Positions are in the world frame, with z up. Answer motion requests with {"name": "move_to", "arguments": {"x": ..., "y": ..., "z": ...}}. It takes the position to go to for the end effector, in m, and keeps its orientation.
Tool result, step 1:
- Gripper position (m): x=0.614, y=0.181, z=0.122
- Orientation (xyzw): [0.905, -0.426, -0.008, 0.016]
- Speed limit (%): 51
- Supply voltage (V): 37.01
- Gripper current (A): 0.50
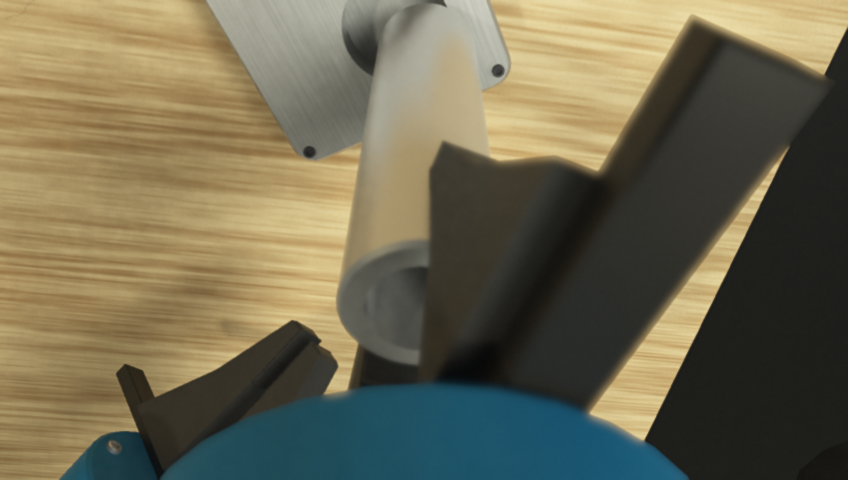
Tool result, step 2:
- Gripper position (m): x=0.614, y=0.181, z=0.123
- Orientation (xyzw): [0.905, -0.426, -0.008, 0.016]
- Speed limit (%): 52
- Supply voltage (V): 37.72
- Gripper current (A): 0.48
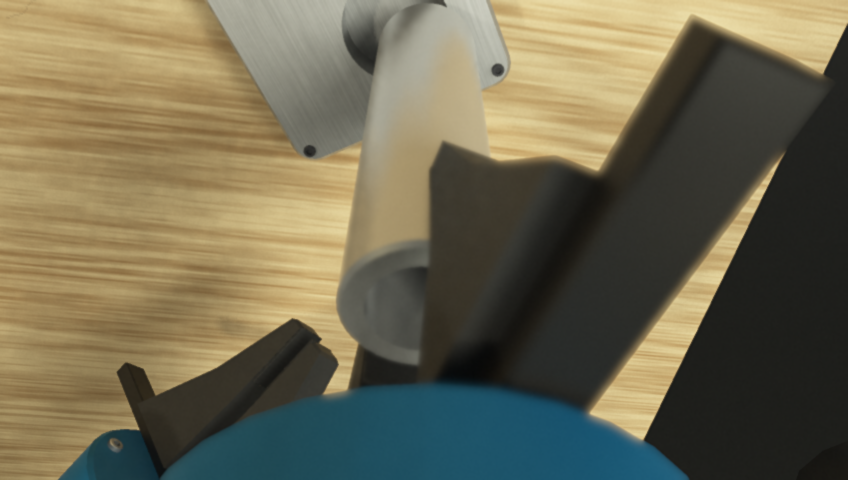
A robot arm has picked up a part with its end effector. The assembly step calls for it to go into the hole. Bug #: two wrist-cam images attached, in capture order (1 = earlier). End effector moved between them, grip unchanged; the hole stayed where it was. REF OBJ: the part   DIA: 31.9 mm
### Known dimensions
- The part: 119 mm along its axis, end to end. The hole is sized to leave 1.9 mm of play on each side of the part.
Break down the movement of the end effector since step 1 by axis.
x=0.000, y=0.000, z=0.001
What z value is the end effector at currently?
0.123
